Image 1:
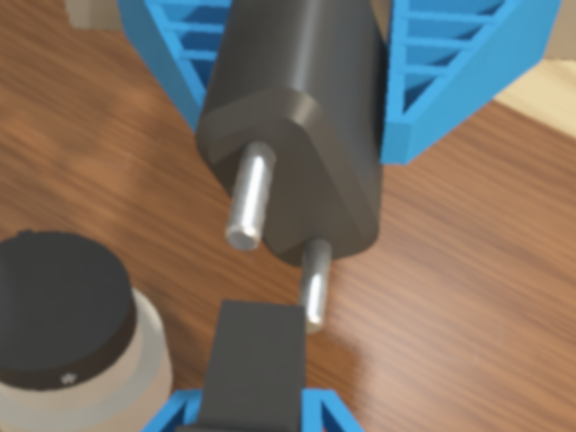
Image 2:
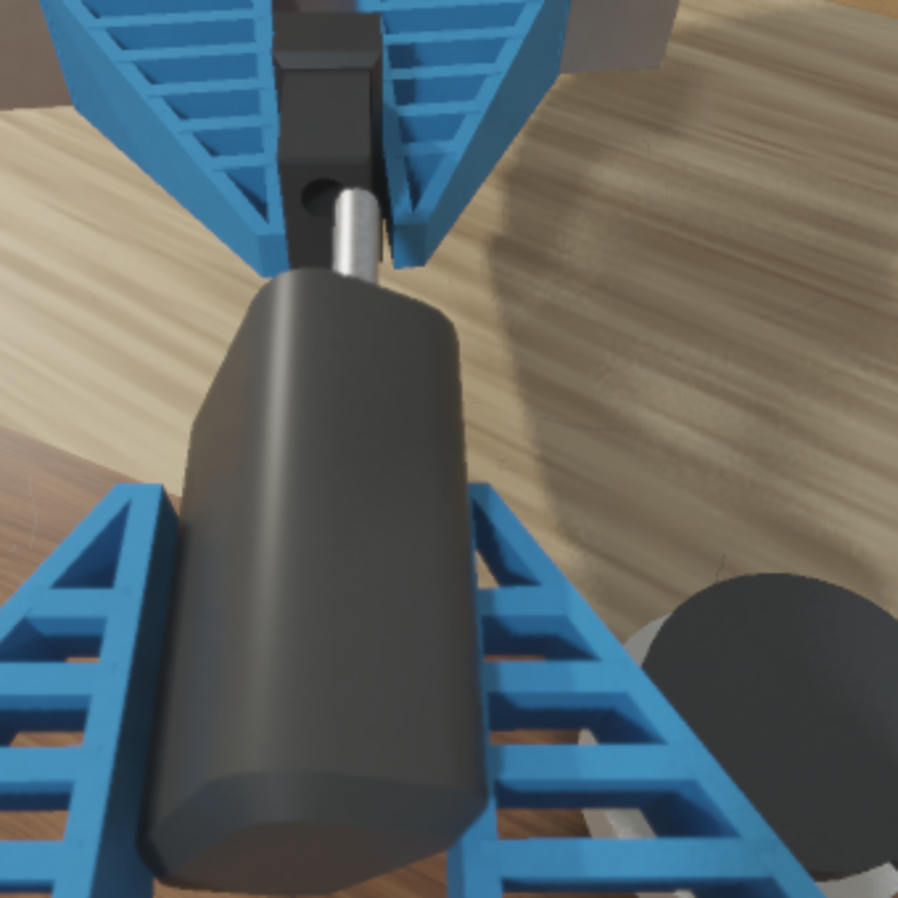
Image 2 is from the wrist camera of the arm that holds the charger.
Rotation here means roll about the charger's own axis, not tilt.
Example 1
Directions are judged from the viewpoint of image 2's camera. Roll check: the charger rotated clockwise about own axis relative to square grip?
yes

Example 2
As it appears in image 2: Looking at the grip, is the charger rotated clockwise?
yes

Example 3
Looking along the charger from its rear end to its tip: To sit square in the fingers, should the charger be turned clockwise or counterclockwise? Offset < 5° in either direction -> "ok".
counterclockwise
